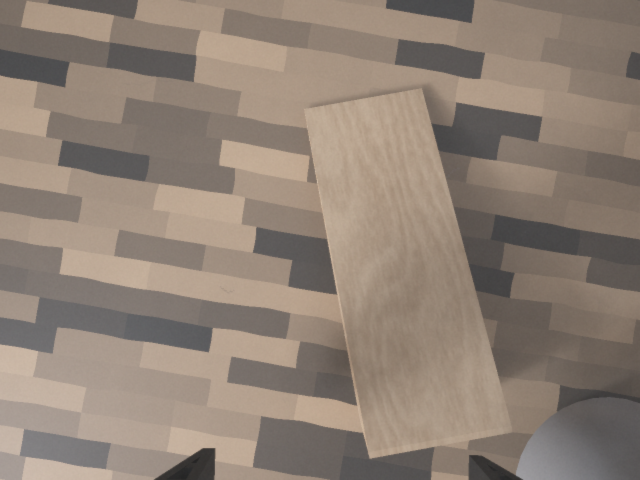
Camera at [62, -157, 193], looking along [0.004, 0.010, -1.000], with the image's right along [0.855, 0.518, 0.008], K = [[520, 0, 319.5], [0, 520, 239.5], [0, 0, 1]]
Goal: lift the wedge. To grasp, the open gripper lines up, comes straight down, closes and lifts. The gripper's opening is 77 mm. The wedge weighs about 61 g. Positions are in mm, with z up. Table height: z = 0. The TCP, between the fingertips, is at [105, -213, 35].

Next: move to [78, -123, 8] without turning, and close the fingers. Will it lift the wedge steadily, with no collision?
Yes.

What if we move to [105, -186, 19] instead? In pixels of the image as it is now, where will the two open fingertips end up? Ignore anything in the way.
[265, 380] and [494, 387]

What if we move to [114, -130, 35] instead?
[379, 252] and [630, 259]
